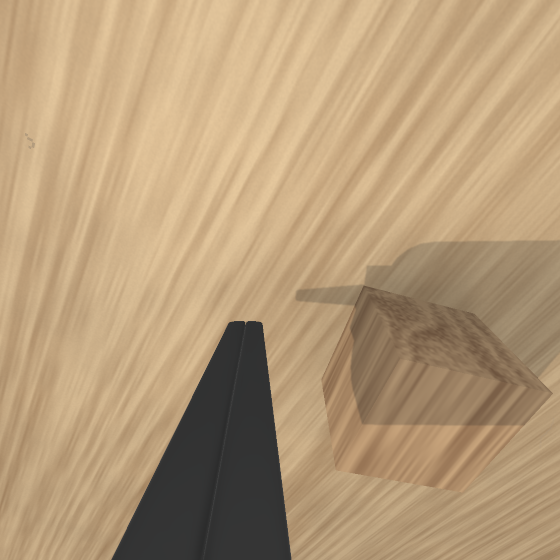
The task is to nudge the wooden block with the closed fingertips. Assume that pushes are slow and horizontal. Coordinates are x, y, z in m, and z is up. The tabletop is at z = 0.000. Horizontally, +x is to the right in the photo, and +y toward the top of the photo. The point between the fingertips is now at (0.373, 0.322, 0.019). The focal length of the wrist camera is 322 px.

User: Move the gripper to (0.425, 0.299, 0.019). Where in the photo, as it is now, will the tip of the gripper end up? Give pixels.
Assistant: (400, 381)

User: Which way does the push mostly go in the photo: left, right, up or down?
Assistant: right

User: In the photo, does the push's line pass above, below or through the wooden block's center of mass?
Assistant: Through it

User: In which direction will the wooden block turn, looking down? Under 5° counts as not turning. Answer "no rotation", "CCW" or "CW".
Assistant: no rotation
